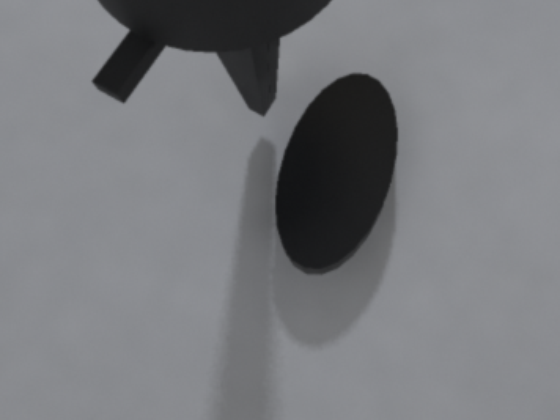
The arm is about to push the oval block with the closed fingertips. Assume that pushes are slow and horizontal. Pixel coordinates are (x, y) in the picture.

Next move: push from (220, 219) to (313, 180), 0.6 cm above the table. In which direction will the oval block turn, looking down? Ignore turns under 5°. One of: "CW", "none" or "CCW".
none
